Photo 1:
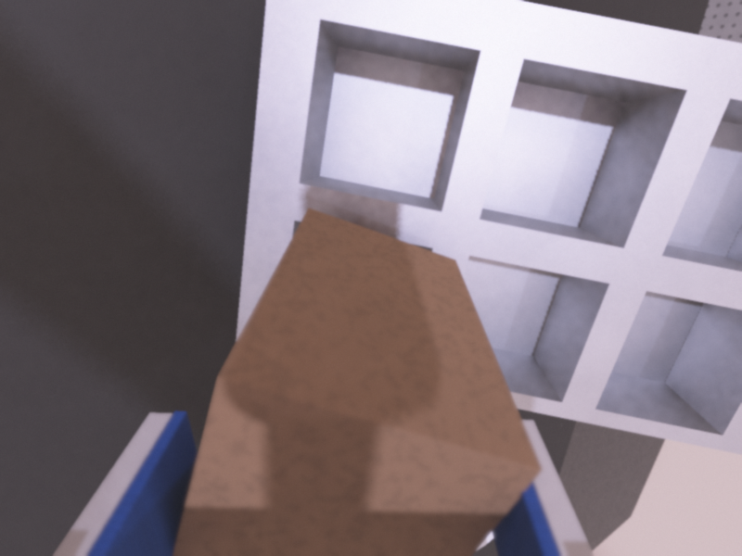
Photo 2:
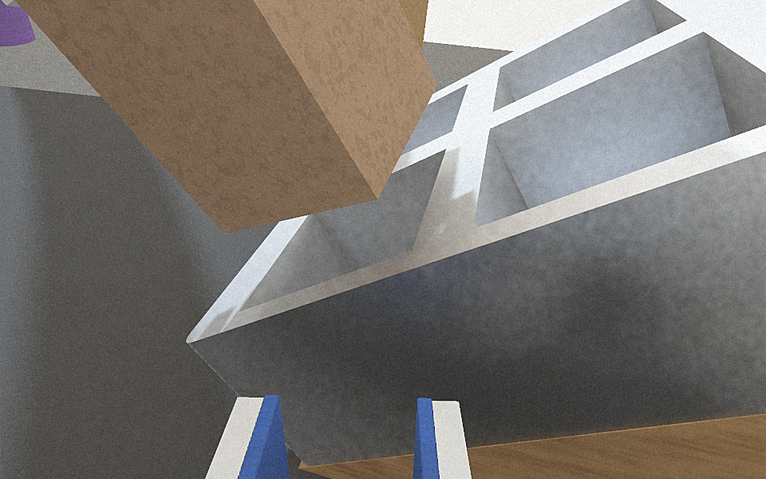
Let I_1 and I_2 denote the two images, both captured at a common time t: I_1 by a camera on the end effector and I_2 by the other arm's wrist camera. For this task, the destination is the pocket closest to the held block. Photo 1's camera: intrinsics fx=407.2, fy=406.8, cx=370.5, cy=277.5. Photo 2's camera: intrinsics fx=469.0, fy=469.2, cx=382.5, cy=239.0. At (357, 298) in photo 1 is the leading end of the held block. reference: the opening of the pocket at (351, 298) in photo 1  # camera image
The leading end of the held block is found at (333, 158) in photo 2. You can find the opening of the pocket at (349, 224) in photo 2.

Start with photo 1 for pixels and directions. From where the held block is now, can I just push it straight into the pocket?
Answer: No. Tilt the held block's tail end 6° left and 7° towards the camera, pivoting on its tip. Twist it 10° counterclockwise, as seen from its tail end. Move the held block 2 mm left and 7 mm away from the camera. Then guide it straight in.

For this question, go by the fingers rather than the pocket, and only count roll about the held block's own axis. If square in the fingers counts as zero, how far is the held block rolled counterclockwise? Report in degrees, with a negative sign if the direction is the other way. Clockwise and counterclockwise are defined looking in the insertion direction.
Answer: -20

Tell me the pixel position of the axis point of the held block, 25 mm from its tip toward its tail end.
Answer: (353, 348)

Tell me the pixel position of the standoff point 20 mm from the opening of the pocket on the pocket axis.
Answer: (343, 323)

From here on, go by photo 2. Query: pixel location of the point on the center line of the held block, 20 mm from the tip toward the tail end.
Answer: (284, 82)

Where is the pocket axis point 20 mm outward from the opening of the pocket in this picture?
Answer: (301, 154)

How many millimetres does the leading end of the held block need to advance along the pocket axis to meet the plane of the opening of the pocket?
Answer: 15 mm

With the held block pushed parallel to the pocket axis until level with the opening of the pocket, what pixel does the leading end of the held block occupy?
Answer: (365, 207)

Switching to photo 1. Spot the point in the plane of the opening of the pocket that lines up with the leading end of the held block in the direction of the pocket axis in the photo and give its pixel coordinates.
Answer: (362, 282)

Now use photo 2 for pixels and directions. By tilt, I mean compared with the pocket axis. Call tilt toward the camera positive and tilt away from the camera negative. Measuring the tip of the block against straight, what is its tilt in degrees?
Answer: -9°

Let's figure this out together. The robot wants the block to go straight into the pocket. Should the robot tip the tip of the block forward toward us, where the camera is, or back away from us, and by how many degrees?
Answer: Forward toward us, 9 degrees.
